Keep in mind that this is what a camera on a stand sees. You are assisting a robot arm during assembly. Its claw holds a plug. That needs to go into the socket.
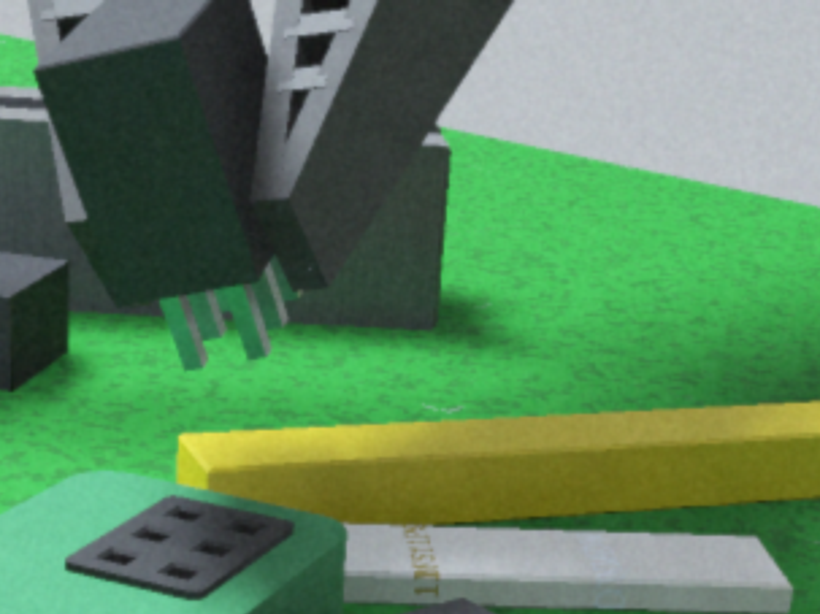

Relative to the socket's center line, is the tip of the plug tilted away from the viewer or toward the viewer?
Away

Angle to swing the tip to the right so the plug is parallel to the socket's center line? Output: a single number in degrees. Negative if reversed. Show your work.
Tip at (245, 329)
30 mm back along its center line: (163, 88)
If it were straight, that would be at (255, 71)
The difference has a component of 90.9 px to the left
At about 8.95 px/mm, that's 90.9 / 8.95 = 10.2 mm
Its rear end leans asin(10.2 / 30) = 20° that way, so its tip points to the right
Answer: -20

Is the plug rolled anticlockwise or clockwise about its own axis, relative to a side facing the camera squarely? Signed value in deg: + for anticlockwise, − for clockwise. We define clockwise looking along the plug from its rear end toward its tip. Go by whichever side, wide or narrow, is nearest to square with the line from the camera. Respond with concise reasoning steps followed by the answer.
Across its tip, its midline runs from (205, 336) to (285, 322)
Square to the camera, that would run from (204, 343) to (286, 316)
So it's rolled about 22° clockwise
Answer: -22

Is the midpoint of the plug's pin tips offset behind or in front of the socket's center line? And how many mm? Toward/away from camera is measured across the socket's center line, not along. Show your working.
Tip at (245, 329), socket at (183, 540)
Gap along the axis ≈ 21.1 mm
Pushed straight in, it lands at (239, 494)
Its miss has a component of 47.9 px away from the viewer
Scale that way ≈ 3.0 px/mm
Offset = 47.9 / 3.0 = 16.0 mm
Answer: 16.0 mm behind

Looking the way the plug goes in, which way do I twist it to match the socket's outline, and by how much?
Clockwise, 11°

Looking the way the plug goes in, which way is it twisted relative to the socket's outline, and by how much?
Counterclockwise, 11°

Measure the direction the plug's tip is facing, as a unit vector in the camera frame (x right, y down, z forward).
[0.26, 0.81, 0.52]

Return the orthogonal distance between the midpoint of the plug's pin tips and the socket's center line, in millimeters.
17.3
